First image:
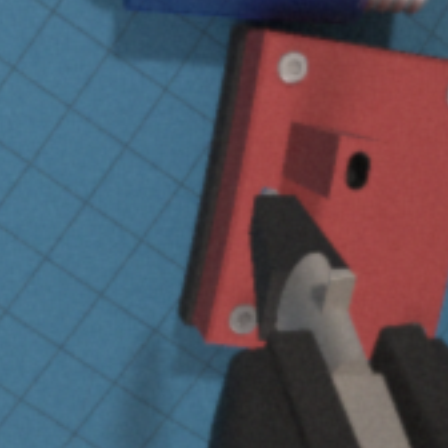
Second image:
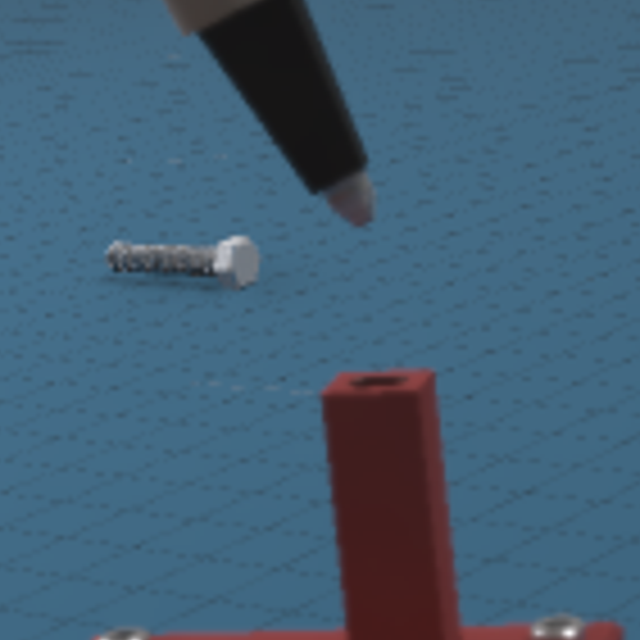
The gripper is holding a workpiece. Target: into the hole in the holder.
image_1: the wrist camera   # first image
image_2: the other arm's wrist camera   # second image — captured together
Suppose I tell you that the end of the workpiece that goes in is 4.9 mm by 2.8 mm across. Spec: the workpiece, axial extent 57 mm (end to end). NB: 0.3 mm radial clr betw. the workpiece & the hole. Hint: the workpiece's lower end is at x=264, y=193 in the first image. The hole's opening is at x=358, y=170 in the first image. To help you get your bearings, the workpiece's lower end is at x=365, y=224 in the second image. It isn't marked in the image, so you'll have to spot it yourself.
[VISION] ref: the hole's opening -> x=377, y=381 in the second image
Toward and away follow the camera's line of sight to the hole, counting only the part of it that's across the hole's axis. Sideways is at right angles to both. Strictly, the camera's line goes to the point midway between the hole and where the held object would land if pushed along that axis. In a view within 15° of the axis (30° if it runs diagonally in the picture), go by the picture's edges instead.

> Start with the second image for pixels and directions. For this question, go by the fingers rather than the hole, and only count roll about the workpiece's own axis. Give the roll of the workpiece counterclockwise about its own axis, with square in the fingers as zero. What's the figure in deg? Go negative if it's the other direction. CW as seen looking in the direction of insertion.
2.5
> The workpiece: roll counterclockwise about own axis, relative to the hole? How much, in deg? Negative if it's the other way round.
8.2
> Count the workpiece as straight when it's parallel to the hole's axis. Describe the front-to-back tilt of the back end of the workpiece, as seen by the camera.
Leaning away from the camera
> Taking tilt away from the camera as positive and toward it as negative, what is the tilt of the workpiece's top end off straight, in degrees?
+3.4°
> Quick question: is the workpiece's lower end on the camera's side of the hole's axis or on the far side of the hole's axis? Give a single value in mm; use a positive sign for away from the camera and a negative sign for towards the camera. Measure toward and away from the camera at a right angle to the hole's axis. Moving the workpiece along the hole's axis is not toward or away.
17.5
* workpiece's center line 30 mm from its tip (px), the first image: x=312, y=330
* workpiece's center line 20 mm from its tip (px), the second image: x=271, y=51
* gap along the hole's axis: 11.9 mm
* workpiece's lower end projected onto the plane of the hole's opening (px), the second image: x=377, y=338
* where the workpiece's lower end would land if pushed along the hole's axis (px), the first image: x=244, y=181
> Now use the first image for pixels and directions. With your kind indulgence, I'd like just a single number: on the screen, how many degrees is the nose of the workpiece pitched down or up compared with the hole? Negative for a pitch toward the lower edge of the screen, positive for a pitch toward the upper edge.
+20.8°
